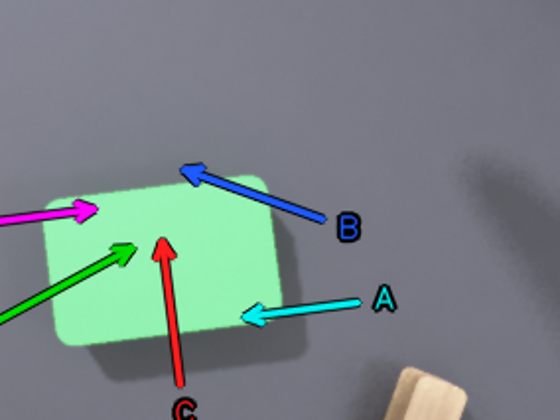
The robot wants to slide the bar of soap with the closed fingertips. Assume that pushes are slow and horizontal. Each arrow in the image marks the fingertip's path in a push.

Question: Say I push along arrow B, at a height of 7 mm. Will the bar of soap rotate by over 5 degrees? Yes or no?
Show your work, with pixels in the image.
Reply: The push goes from (322, 219) to (184, 169).
In the image, it goes mostly left.
The center of mass is at (163, 259).
The push's line passes above the center of mass.
Pushing left, above the center of mass, turns it counterclockwise.
Answer: Yes
